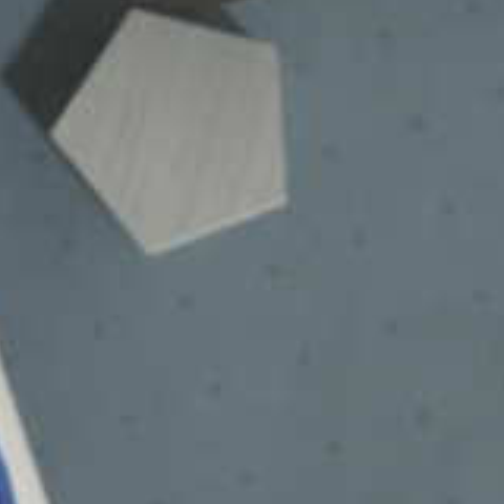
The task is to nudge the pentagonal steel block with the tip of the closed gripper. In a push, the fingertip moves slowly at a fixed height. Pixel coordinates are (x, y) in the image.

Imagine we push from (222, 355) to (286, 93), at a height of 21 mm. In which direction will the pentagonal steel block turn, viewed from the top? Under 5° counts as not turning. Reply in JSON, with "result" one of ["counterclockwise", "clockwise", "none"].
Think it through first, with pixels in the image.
In the image, it goes mostly up.
The center of mass is at (181, 133).
The push's line passes right of the center of mass.
Pushing up, right of the center of mass, turns it counterclockwise.
Answer: {"result": "counterclockwise"}
